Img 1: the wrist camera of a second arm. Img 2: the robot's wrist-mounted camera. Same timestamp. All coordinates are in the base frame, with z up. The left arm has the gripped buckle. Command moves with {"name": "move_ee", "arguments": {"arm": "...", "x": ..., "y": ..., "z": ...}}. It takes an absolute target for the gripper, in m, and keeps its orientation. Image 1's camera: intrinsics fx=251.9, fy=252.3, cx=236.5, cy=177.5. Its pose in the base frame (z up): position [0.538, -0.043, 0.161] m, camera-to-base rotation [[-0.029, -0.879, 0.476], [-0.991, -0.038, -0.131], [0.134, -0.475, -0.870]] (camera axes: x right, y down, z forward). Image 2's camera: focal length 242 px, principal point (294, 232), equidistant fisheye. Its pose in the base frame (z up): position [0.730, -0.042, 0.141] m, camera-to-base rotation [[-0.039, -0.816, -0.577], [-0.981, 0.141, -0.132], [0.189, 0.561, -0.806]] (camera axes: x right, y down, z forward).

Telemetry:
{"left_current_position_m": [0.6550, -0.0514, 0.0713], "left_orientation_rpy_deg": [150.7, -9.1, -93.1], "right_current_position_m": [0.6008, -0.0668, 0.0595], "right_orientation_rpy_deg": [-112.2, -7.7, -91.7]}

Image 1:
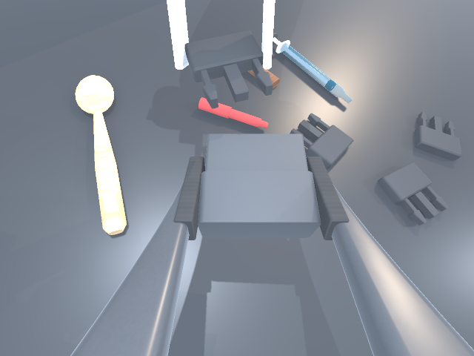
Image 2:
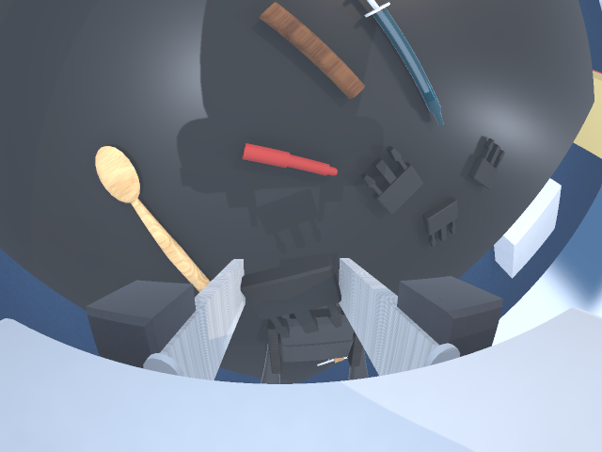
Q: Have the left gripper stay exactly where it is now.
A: {"name": "move_ee", "arguments": {"arm": "left", "x": 0.6550, "y": -0.0514, "z": 0.0713}}

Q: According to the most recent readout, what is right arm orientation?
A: [-112.2, -7.7, -91.7]

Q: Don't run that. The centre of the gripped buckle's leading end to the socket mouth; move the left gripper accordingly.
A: {"name": "move_ee", "arguments": {"arm": "left", "x": 0.6414, "y": -0.0597, "z": 0.0533}}
